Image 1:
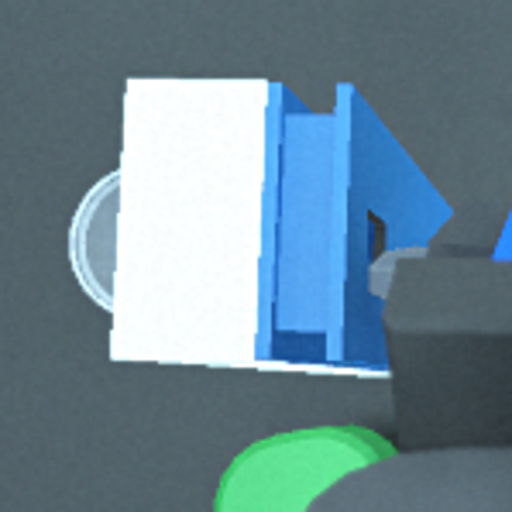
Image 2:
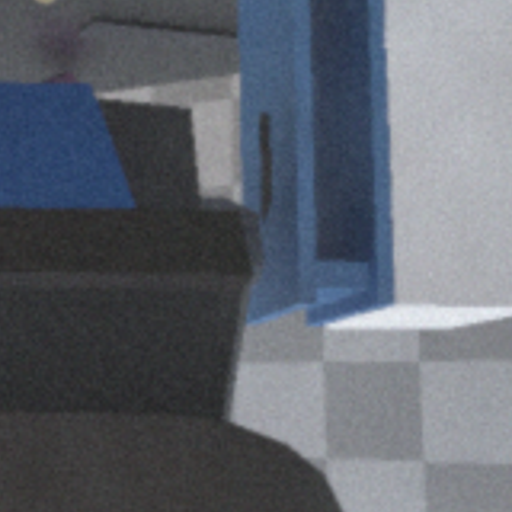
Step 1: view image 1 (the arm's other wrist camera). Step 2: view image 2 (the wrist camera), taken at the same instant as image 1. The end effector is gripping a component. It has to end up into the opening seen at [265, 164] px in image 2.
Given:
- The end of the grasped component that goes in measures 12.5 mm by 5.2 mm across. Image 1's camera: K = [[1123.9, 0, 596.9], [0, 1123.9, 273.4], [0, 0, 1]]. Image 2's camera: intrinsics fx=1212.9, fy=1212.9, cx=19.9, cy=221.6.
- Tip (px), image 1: [377, 272]
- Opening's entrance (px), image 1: [377, 241]
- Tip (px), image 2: [257, 244]
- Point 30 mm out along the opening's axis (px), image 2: [21, 160]
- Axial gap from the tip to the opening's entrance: 2.2 mm
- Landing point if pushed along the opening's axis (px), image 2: [276, 244]
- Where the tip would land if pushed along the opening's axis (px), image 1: [359, 272]
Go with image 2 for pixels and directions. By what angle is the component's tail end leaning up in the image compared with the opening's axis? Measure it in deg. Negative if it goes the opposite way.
0.8
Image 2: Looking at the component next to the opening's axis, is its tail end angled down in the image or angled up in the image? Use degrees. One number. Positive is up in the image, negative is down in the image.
0.8
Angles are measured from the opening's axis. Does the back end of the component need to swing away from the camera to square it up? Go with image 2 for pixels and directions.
Yes
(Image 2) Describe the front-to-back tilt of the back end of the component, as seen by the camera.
Leaning toward the camera
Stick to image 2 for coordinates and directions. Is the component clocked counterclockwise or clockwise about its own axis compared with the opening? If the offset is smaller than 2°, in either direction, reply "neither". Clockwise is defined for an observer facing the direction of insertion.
Counterclockwise
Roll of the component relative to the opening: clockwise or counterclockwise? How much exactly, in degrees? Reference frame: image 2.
Counterclockwise, 19.8°
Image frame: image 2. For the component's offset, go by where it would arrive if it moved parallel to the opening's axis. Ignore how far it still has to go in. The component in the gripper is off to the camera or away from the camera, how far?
To the camera, 7.1 mm.
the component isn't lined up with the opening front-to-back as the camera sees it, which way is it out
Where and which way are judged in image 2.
forward, toward the camera
